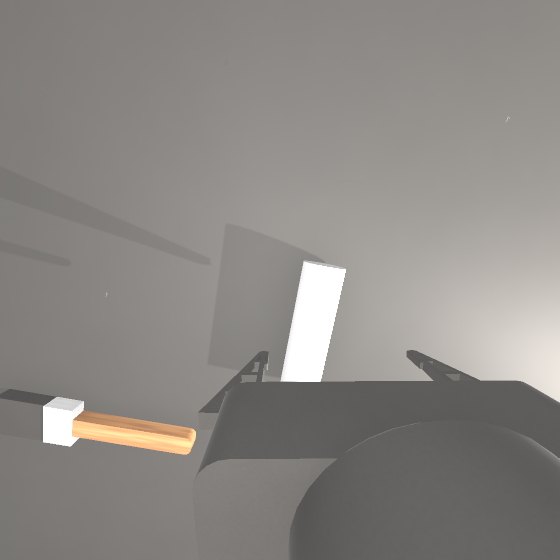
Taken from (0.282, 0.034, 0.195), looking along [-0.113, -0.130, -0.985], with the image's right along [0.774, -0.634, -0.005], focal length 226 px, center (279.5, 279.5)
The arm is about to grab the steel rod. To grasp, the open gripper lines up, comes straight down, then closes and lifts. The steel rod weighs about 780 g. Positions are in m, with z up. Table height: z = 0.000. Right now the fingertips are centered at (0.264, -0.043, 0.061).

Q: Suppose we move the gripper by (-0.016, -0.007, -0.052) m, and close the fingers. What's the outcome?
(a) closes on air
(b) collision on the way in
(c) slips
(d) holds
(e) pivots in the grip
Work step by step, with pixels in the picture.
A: Open fingertips: (263, 340) and (362, 340)
Their height above the table: 0.009 m
Way in: clear.
The fingers overlap it by 0.024 m from their tips.
Width at the pads: 0.034 m
Once gripped, the pads press on it about 10° from head-on.
Weight: about 780 g
Center of mass: (310, 331), 0.012 m horizontally from the middle of where it's gripped
The pads can hold that.
Answer: d

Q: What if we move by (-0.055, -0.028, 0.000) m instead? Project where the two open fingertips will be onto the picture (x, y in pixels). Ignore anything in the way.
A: (233, 431) and (361, 430)

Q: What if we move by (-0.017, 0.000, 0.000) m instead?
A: (248, 370) and (383, 369)

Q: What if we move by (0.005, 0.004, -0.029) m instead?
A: (273, 328) and (388, 327)
